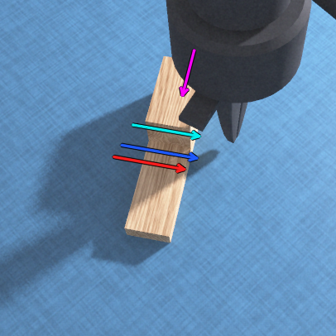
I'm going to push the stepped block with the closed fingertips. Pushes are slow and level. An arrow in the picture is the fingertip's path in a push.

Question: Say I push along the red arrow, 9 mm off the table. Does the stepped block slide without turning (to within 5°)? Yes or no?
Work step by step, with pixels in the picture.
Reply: The push goes from (113, 156) to (184, 169).
In the picture, it goes mostly right.
The center of mass is at (172, 129). Projected to the push's height, it's at (173, 134).
The push's line passes below the center of mass.
Pushing right, below the center of mass, turns it counterclockwise.
Answer: No
